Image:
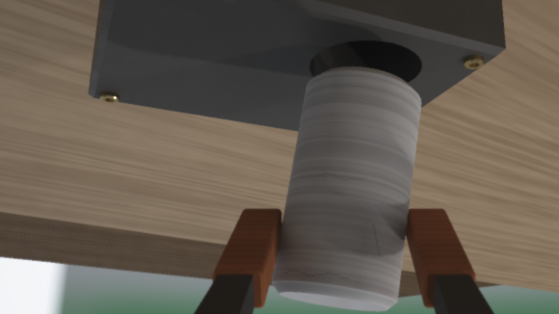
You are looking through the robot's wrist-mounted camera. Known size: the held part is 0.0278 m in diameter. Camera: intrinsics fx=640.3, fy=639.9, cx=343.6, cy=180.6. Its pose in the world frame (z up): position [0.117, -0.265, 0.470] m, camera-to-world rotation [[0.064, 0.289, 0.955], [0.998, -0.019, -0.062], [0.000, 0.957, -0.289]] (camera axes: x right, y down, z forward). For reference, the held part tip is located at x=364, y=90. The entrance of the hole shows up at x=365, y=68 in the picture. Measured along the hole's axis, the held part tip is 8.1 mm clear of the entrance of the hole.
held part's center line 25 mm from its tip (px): x=349, y=188
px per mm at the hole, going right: 4.0
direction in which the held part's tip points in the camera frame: [0.14, -0.95, 0.28]
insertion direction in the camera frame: [0.00, -0.96, 0.29]
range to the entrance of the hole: 16.3 cm
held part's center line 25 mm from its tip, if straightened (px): x=365, y=189
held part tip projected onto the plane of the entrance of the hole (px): x=364, y=59
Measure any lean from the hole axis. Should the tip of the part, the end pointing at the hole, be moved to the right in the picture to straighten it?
No
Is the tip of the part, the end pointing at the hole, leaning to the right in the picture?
Yes
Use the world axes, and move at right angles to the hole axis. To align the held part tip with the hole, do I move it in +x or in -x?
+x
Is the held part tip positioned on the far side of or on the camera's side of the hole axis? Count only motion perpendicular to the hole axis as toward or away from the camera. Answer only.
camera's side
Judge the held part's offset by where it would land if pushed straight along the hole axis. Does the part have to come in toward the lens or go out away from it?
out
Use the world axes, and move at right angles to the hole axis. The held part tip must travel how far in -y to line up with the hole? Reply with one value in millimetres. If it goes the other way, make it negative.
-0.1
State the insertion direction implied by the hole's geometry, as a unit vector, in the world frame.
[0.00, 0.00, -1.00]
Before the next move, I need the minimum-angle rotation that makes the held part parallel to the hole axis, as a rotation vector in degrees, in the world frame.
[-8, 0, 0]
